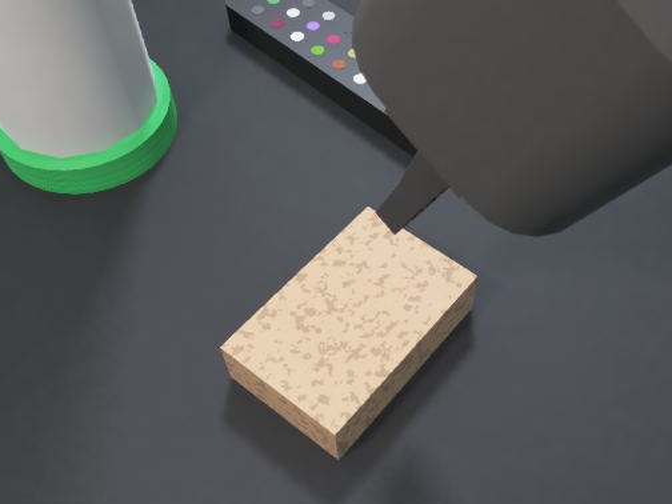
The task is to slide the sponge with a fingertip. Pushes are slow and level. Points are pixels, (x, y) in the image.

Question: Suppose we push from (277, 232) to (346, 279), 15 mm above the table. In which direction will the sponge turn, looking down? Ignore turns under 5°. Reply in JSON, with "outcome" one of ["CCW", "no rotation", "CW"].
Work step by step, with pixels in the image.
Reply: In the image, it goes mostly right.
The center of mass is at (353, 326).
The push's line passes above the center of mass.
Pushing right, above the center of mass, turns it clockwise.
Answer: {"outcome": "CW"}
